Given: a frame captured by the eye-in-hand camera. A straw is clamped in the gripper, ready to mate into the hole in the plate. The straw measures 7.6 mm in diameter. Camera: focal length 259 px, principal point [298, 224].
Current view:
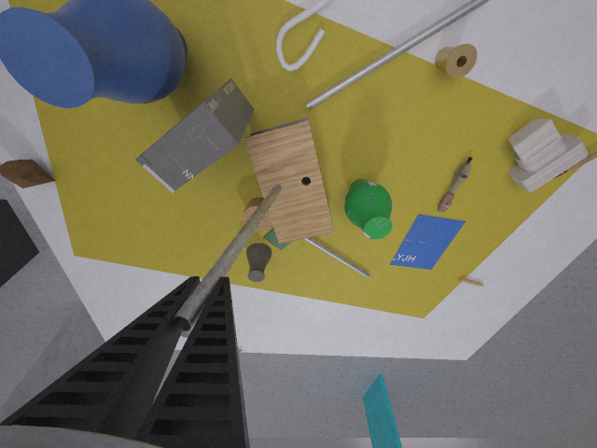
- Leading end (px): [277, 188]
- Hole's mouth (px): [306, 181]
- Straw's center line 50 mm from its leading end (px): [262, 209]
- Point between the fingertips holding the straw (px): [210, 280]
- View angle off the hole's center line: 17°
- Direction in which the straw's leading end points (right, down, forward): [0.15, -0.43, 0.89]
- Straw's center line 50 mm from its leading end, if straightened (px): [271, 210]
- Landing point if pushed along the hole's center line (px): [279, 181]
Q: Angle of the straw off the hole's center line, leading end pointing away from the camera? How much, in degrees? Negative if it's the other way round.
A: -1
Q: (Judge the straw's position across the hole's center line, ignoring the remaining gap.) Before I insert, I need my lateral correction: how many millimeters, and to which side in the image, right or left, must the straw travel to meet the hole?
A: 25 mm, right
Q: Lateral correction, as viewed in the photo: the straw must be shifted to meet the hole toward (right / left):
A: Right
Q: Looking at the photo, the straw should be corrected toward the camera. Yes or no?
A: Yes
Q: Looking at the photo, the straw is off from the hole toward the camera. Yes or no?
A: No
